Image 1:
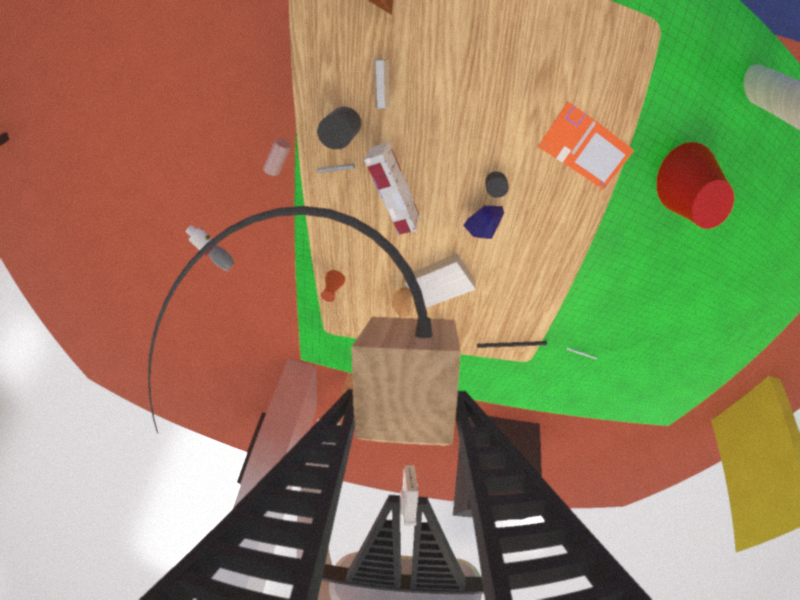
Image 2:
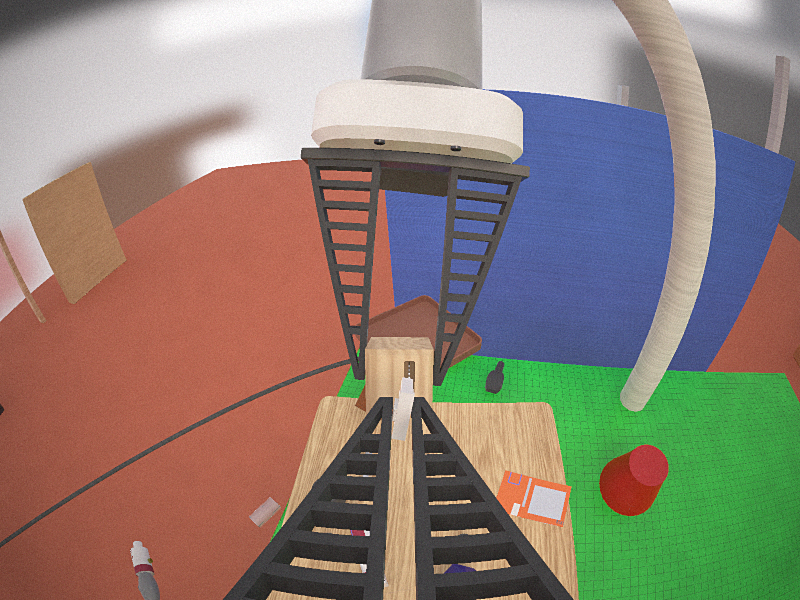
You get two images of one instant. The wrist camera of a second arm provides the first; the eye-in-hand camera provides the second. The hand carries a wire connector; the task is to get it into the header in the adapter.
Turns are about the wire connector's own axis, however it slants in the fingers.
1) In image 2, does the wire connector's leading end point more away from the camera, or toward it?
away
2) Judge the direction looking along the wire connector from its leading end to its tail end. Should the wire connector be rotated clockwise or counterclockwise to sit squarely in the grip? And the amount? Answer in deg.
10° clockwise
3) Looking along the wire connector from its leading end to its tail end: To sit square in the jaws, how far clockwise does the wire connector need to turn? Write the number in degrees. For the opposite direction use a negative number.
+10
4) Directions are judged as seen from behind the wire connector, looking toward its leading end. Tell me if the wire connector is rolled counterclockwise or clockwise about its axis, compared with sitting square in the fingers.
clockwise
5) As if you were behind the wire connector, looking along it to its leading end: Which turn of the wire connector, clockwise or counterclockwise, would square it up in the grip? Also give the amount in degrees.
10° counterclockwise
